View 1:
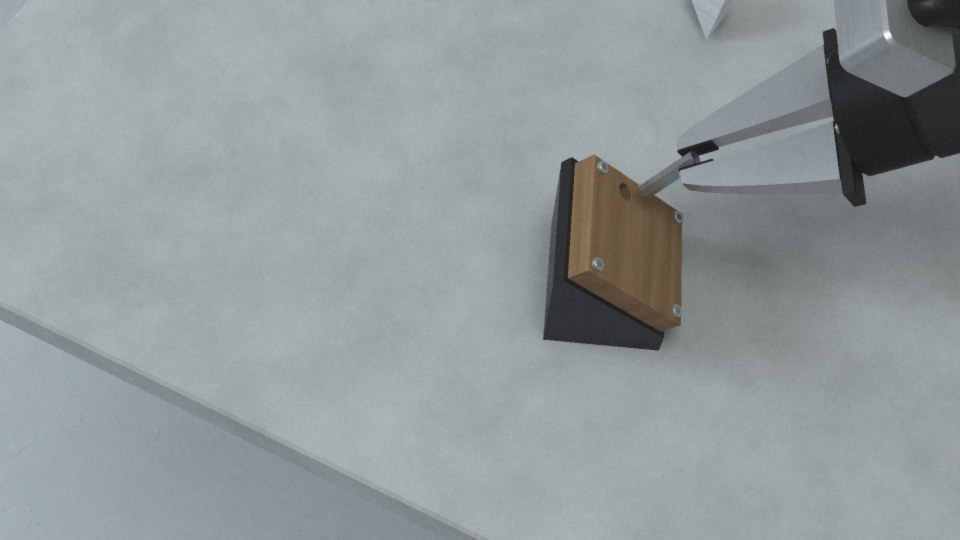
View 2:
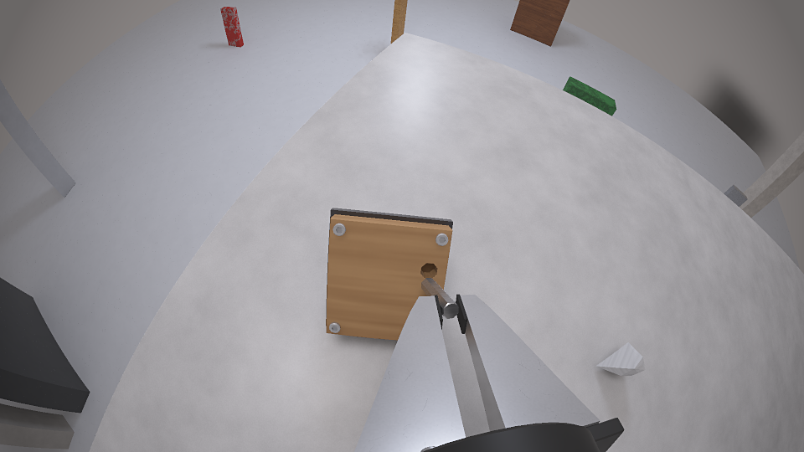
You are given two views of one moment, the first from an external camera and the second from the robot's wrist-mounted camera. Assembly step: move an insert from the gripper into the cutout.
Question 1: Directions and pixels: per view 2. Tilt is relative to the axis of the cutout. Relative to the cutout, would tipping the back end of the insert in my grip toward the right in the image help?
No

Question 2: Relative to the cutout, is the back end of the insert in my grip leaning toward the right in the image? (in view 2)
Yes

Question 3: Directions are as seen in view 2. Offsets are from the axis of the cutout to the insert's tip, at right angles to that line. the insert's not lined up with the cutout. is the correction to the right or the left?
to the right

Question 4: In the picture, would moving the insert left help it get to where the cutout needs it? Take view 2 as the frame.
No

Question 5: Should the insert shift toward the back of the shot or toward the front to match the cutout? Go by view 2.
Toward the front

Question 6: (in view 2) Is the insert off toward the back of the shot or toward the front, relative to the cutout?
Toward the back
